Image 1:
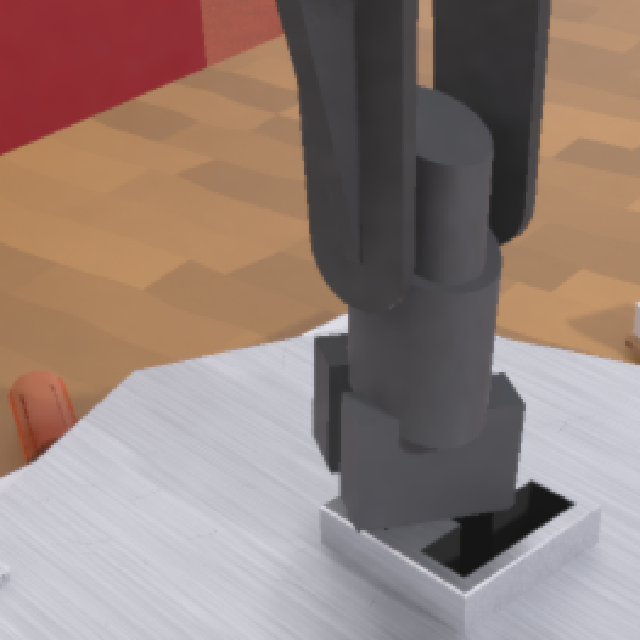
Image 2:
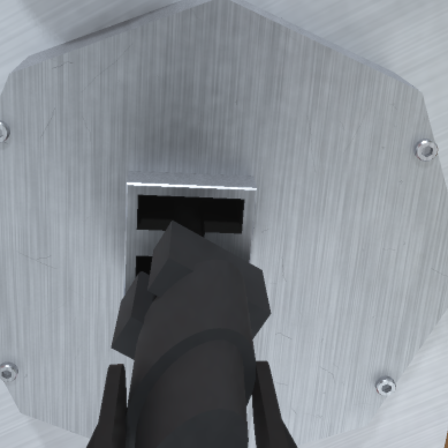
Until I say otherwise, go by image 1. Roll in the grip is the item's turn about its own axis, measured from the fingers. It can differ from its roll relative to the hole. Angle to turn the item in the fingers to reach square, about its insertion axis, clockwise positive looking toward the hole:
-32°
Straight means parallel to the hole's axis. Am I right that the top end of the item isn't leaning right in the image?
No
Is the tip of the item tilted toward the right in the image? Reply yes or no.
no
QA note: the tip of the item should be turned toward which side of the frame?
Right
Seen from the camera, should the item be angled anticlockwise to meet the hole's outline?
Yes
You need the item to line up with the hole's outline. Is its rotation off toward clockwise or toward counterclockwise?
It's off toward clockwise.
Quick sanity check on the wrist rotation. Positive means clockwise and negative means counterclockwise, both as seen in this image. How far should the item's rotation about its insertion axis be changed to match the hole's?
-28°
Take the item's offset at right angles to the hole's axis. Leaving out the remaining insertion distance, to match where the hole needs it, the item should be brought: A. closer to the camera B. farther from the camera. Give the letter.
A
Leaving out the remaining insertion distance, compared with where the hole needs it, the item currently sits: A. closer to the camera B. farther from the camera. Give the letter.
B
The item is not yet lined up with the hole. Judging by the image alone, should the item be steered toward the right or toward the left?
Toward the right
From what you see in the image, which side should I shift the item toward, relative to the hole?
The right
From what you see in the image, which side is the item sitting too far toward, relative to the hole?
The left
